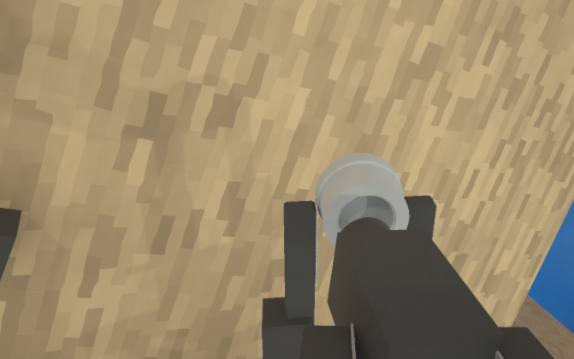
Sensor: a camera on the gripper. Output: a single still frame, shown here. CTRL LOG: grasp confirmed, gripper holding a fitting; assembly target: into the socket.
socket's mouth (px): (366, 221)
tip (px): (363, 241)
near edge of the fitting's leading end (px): (356, 219)
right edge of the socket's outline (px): (393, 213)
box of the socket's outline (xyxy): [339, 197, 394, 243]
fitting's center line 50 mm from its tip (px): (416, 343)
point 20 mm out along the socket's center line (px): (376, 253)
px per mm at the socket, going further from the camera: 2.0
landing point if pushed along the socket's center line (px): (357, 221)

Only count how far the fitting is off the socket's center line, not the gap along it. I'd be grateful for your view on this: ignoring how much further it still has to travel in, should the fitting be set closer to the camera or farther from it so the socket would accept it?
farther

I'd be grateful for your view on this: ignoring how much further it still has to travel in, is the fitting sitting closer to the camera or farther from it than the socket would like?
closer

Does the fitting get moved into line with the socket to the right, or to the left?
right

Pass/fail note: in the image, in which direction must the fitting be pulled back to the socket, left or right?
Right

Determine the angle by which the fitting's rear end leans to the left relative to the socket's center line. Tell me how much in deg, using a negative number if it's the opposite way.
-8.3
